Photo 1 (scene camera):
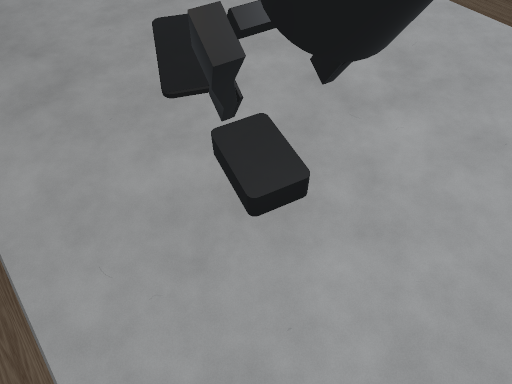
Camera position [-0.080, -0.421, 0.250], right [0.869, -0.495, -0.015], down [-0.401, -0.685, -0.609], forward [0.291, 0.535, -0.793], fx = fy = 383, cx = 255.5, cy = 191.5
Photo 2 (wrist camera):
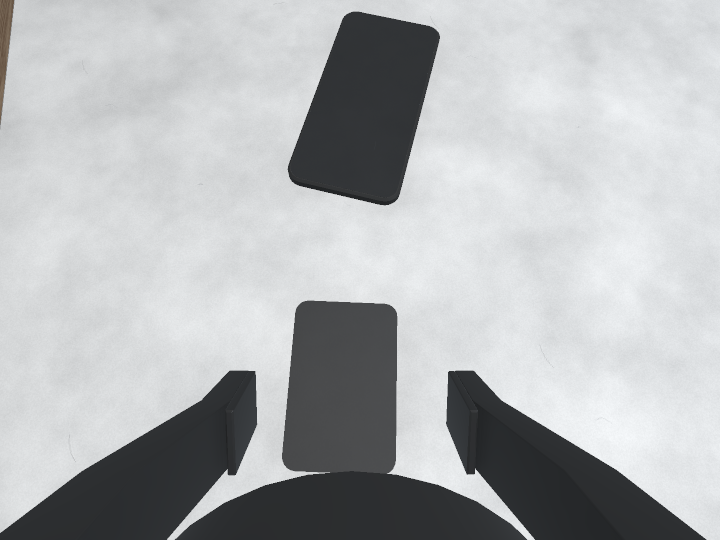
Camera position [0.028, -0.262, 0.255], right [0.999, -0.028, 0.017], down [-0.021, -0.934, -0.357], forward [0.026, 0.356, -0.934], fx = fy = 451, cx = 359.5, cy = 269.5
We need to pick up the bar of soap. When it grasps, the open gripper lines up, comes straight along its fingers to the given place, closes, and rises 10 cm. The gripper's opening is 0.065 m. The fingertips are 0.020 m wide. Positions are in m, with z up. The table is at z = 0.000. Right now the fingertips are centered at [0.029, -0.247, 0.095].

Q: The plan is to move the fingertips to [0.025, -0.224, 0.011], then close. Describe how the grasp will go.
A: It's held firmly, and lifts cleanly.

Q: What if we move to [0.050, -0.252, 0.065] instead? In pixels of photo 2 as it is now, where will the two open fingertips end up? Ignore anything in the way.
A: [322, 416] and [484, 416]

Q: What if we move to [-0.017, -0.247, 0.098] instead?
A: [117, 400] and [312, 400]

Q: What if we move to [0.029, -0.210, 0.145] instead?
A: [227, 236] and [469, 237]

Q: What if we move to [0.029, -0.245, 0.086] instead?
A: [262, 393] and [441, 393]
